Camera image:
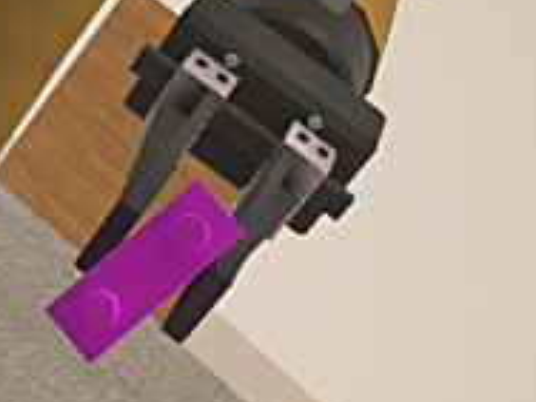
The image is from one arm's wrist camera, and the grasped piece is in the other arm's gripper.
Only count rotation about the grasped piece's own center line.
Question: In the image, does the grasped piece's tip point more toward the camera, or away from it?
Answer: toward

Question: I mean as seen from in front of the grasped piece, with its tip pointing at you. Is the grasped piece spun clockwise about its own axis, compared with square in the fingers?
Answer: yes
